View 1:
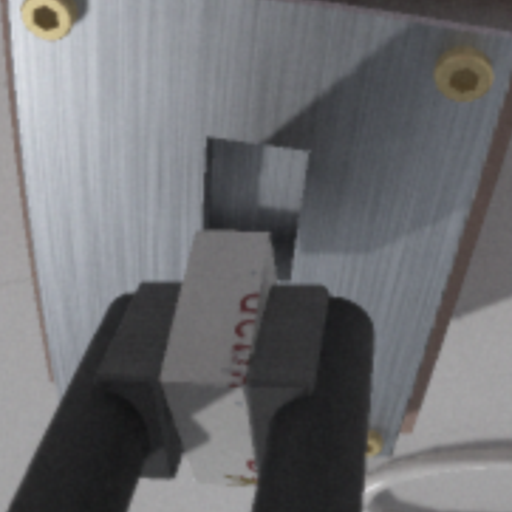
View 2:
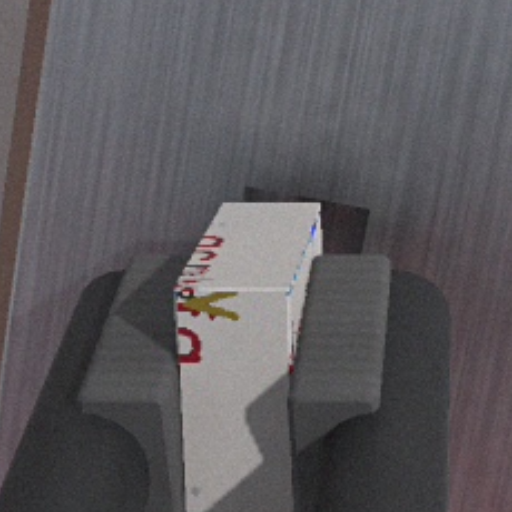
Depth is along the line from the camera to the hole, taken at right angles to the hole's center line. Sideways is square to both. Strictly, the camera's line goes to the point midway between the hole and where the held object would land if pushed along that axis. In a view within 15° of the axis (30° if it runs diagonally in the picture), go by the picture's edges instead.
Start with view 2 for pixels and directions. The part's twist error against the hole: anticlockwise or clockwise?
The twist error is anticlockwise.
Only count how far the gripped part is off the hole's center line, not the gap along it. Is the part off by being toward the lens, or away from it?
Toward the lens, 3.6 mm.
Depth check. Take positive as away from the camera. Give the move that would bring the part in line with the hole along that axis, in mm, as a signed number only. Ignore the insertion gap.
+3.6
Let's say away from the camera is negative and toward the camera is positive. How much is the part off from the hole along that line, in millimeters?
+3.6 mm
